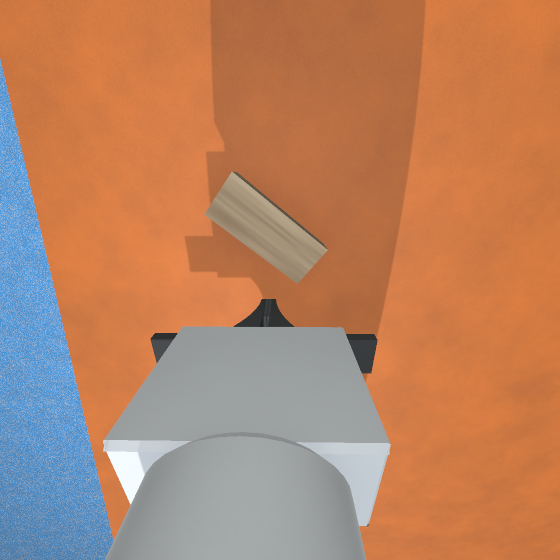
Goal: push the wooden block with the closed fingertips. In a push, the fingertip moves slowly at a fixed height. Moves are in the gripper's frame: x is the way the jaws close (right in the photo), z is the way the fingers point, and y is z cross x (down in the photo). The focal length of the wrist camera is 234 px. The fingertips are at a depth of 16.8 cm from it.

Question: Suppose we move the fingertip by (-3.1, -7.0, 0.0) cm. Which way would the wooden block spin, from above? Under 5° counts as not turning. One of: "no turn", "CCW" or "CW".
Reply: CW

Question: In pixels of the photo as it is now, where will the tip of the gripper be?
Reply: (215, 207)

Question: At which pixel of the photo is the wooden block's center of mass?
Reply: (268, 230)

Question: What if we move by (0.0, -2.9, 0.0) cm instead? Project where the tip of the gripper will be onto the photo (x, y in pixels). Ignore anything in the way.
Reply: (268, 271)
